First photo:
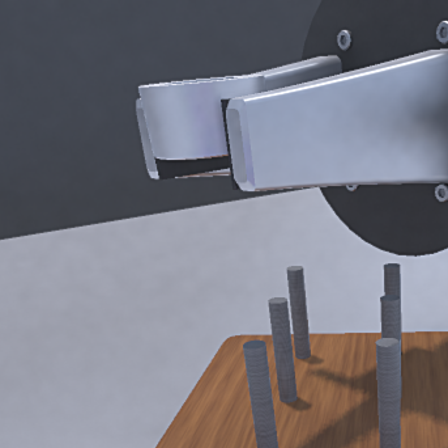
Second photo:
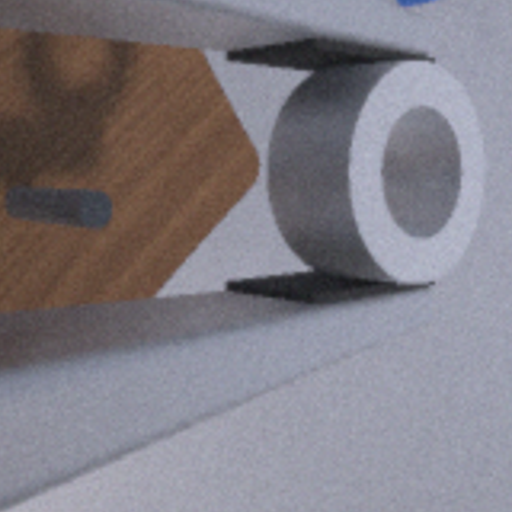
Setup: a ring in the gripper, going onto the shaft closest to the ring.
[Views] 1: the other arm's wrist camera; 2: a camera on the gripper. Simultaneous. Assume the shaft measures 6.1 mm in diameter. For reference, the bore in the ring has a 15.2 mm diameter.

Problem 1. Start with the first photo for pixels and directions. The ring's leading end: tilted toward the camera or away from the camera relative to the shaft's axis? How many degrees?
away, 1°

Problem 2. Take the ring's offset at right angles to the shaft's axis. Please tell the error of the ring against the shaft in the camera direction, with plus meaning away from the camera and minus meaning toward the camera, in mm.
-9.8 mm

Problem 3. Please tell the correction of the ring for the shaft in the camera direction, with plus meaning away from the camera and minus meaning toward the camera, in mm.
+9.8 mm

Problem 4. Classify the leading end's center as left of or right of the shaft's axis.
left

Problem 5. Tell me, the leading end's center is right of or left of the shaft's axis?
left

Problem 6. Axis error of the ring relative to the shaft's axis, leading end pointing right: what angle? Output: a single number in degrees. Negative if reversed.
2
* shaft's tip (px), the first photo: [254, 344]
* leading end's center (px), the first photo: [214, 149]
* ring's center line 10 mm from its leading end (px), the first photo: [205, 98]
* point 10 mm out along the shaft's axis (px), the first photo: [249, 308]
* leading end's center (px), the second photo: [340, 170]
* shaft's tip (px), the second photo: [96, 209]
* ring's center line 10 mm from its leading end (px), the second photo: [401, 171]
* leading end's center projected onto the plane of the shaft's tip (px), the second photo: [138, 170]
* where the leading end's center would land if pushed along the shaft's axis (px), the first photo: [244, 360]

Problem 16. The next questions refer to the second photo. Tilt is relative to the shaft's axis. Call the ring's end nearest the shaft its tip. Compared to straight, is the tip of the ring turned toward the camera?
Yes

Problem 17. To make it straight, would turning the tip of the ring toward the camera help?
No
